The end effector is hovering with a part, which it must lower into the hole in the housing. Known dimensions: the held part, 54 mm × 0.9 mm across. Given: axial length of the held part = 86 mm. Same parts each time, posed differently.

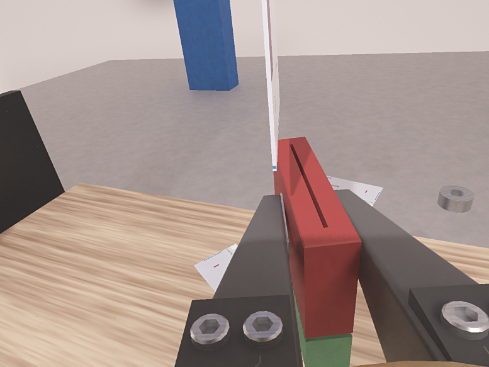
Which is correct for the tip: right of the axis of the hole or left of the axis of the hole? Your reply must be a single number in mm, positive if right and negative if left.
-8.2

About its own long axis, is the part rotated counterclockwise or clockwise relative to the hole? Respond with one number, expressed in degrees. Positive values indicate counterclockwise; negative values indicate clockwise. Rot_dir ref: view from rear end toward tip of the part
-9
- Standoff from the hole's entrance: 17.4 mm

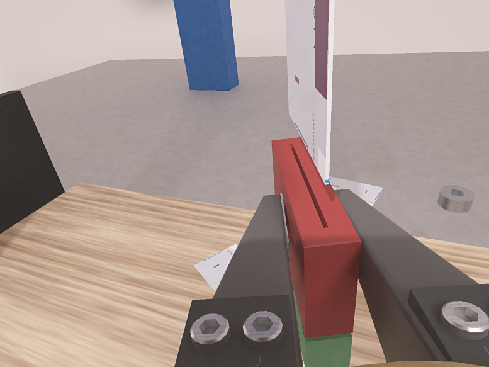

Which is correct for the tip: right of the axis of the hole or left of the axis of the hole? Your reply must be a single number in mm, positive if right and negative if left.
0.0

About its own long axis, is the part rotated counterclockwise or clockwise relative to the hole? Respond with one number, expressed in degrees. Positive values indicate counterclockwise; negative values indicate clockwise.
0
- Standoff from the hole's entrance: 12.7 mm

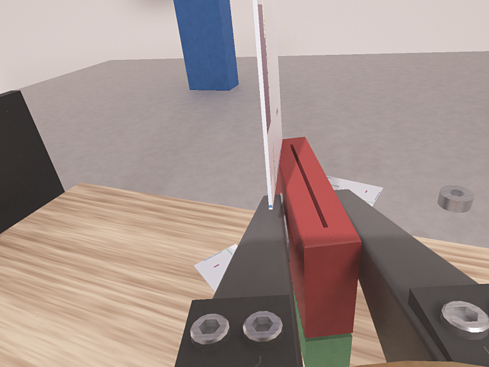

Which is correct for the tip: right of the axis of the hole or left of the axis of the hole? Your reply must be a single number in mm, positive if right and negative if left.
-9.0

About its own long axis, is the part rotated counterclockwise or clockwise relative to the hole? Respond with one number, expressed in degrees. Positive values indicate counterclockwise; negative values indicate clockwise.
-11
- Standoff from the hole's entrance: 2.3 mm

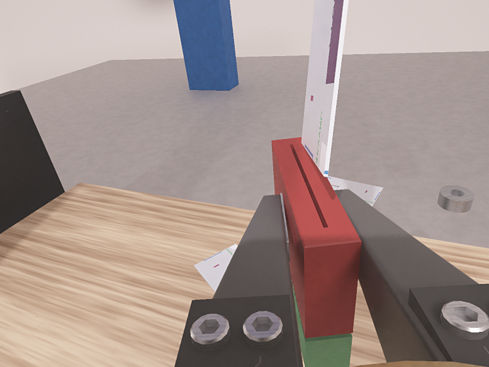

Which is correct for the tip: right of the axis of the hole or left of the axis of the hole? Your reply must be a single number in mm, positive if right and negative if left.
2.0

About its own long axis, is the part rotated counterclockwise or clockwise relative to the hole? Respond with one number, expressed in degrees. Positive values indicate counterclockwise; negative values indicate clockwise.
-6
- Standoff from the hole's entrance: 9.3 mm

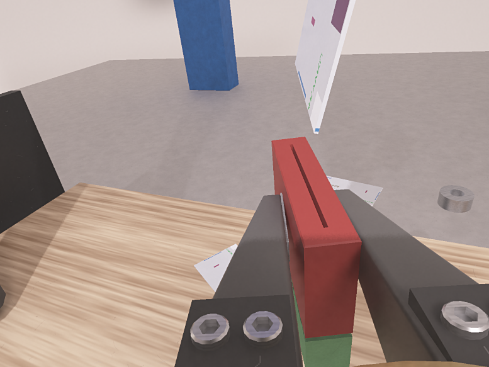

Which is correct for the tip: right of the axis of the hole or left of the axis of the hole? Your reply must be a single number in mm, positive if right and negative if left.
0.0

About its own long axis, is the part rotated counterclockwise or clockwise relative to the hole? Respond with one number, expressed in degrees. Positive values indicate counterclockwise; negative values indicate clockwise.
-5
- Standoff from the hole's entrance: 28.2 mm

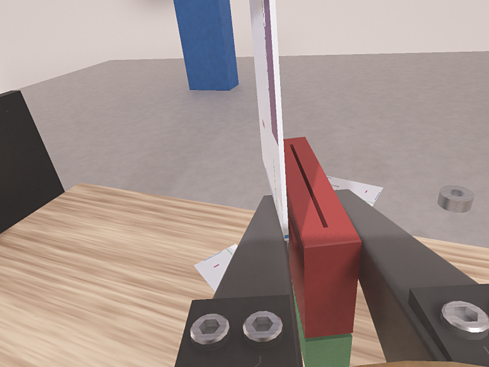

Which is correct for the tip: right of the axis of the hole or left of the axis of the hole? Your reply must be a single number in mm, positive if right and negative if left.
-9.9

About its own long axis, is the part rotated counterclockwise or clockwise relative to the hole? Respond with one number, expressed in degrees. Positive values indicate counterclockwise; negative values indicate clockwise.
0
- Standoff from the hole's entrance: 5.6 mm

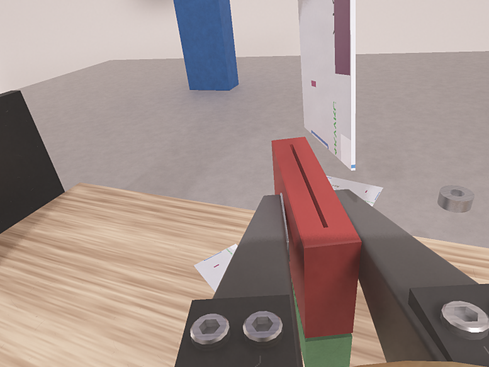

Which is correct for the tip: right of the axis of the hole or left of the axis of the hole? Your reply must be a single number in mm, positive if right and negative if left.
5.7

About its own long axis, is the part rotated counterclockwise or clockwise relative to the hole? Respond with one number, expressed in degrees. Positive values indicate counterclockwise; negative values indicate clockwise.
0
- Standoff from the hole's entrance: 12.9 mm

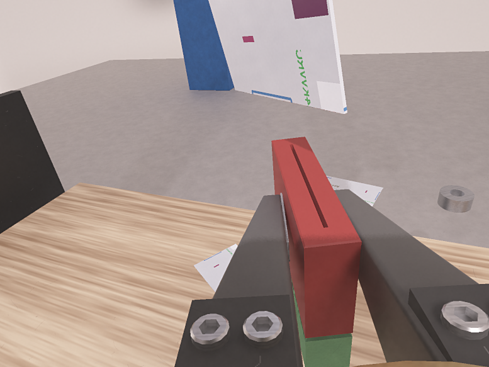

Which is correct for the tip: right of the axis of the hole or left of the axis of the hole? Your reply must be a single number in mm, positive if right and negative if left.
-7.2

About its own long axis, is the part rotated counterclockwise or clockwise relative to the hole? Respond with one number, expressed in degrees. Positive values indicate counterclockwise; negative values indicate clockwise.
26
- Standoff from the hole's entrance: 26.7 mm
